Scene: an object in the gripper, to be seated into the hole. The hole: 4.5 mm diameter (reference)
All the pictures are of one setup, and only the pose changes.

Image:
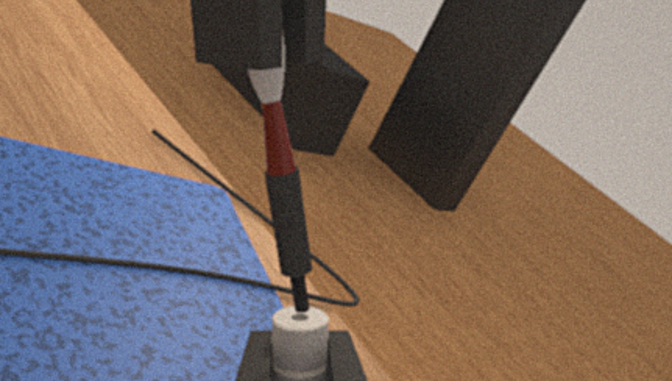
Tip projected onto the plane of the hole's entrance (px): (302, 320)
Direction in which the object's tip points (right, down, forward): [0.14, 0.83, 0.54]
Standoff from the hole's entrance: 3.2 mm

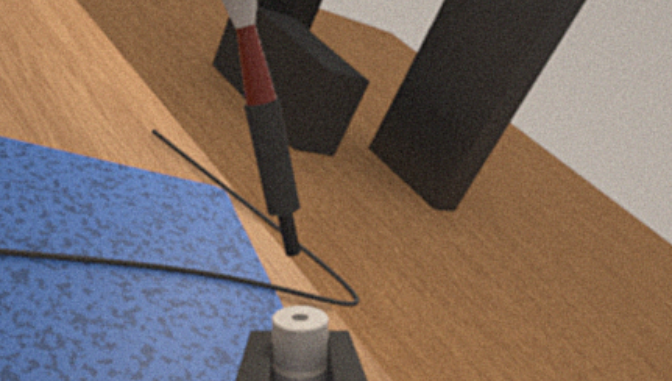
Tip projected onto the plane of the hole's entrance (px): (293, 319)
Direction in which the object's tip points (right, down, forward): [0.20, 0.85, 0.49]
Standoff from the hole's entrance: 18.2 mm
